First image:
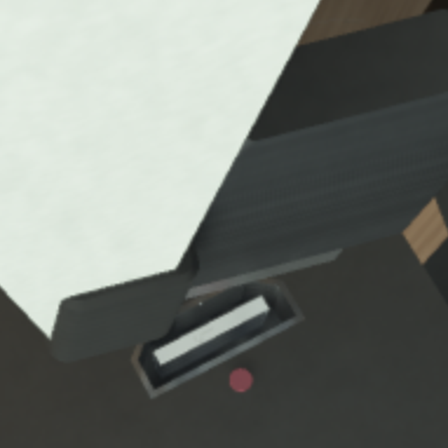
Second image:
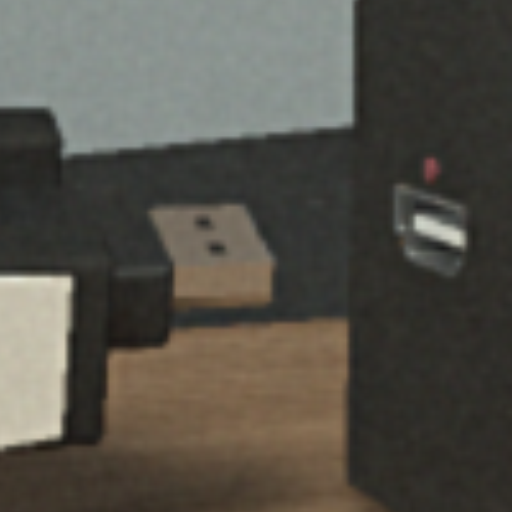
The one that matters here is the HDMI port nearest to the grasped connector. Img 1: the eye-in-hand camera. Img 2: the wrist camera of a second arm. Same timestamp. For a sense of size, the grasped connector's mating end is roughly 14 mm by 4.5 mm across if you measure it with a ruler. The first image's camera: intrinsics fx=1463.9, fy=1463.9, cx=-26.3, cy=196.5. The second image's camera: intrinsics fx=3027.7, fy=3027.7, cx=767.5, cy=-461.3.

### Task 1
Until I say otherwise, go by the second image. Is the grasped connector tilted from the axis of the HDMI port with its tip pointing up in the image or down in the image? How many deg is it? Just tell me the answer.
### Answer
Down, 2 deg

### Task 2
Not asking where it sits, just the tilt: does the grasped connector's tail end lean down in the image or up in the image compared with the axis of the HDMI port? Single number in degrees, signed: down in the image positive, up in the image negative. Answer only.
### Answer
-2

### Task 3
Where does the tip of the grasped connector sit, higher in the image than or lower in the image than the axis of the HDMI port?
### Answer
Lower

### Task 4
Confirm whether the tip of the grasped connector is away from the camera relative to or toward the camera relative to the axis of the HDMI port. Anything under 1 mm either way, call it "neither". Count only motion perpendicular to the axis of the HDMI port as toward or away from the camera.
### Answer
Away

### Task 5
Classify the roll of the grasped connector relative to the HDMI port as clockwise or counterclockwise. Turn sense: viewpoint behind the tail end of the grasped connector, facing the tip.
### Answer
Clockwise

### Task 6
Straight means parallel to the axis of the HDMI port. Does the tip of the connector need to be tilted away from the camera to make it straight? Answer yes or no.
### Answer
yes
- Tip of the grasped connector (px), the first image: x=243, y=256
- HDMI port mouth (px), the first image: x=211, y=328
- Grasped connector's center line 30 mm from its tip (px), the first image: x=324, y=119
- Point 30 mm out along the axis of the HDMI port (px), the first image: x=223, y=249
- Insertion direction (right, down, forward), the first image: [0.12, 0.28, 0.95]
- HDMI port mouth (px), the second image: x=431, y=231
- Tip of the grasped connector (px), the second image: x=257, y=258
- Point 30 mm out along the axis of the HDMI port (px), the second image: x=93, y=256
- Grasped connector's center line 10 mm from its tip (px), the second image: x=141, y=263
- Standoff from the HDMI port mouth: 14.6 mm
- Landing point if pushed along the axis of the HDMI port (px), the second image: x=415, y=246
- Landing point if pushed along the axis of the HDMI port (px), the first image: x=235, y=294
